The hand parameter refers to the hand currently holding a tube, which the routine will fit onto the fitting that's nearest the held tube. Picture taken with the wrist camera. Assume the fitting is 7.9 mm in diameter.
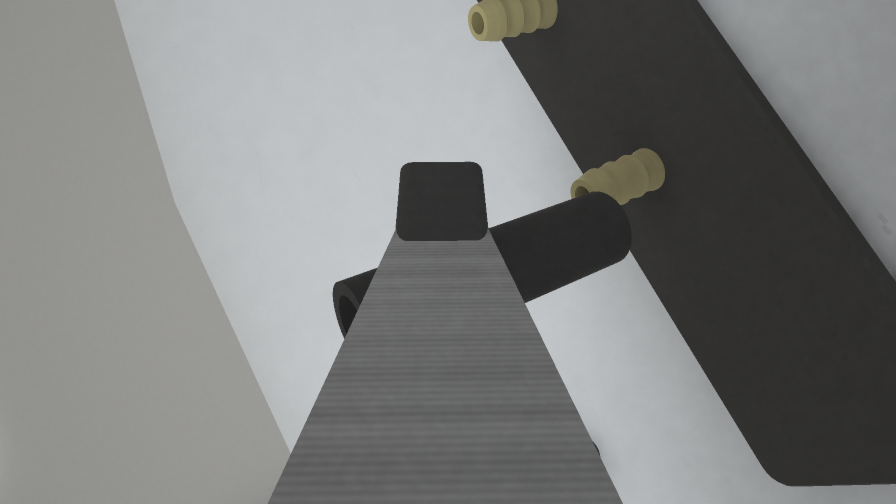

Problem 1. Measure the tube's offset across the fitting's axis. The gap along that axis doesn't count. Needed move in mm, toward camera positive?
-5.0 mm
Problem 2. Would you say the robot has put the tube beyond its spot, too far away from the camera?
No
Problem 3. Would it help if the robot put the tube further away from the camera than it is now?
Yes
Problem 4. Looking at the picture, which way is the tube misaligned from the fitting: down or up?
Down
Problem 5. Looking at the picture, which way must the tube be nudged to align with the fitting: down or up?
Up
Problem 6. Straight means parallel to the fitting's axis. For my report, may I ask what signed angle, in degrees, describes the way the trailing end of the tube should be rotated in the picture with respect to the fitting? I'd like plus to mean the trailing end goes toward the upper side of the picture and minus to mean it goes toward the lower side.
-3°
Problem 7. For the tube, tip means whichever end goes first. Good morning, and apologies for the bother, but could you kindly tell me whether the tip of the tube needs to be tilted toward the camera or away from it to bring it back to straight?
Toward
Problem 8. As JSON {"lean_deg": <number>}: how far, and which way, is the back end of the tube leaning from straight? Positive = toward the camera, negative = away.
{"lean_deg": 3}
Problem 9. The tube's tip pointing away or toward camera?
away
